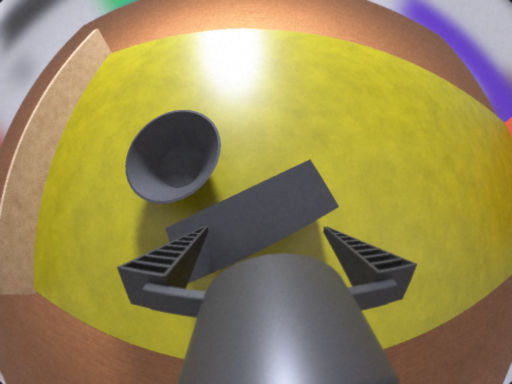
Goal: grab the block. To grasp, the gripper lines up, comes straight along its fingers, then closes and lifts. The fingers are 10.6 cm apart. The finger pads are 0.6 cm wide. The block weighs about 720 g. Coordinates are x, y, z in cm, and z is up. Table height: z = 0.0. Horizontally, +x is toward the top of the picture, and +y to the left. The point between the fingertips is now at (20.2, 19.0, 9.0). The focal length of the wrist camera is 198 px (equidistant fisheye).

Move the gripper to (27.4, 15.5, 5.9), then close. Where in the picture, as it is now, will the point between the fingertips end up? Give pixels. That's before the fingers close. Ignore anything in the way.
(294, 169)

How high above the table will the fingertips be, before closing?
5.9 cm

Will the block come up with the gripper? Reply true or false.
false

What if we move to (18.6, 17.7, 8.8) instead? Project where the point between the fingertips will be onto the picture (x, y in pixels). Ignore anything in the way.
(281, 248)

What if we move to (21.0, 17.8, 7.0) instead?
(278, 224)

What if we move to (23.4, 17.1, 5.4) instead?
(282, 205)

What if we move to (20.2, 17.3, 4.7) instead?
(280, 234)

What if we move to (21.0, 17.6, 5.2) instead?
(277, 226)

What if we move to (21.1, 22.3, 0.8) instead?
(238, 230)

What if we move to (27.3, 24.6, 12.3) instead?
(203, 142)

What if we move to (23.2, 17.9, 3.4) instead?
(273, 210)
